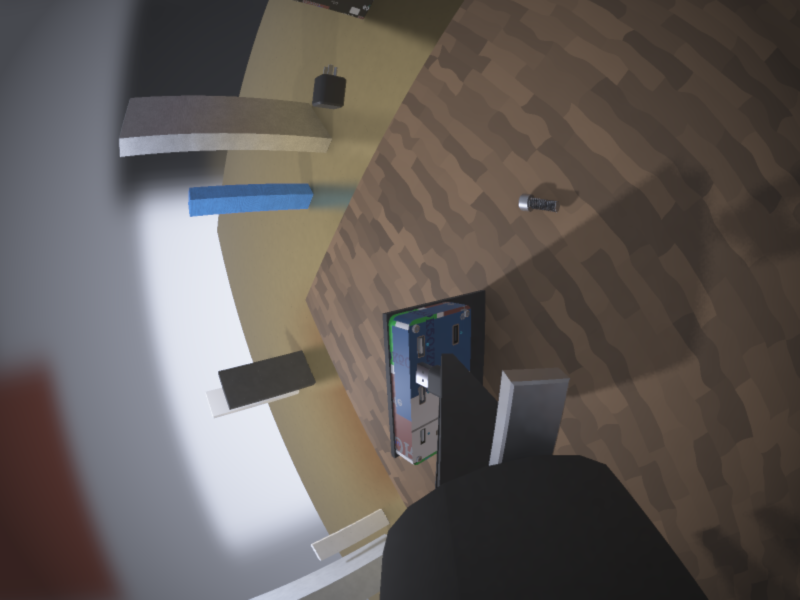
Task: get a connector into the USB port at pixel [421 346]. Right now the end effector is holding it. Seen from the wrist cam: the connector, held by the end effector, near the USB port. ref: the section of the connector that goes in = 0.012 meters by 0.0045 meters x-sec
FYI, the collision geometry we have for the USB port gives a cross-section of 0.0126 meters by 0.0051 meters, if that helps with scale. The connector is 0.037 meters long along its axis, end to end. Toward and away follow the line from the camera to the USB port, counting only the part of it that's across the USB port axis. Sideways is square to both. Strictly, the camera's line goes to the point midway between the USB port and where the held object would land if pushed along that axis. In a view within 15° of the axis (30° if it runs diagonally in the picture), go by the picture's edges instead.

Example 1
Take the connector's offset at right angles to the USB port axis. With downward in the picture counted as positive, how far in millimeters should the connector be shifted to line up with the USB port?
-14.5 mm
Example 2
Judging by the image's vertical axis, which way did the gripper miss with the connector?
Down
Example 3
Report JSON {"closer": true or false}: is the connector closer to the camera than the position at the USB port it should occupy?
{"closer": true}
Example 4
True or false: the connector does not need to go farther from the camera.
False
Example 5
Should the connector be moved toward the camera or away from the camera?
away from the camera
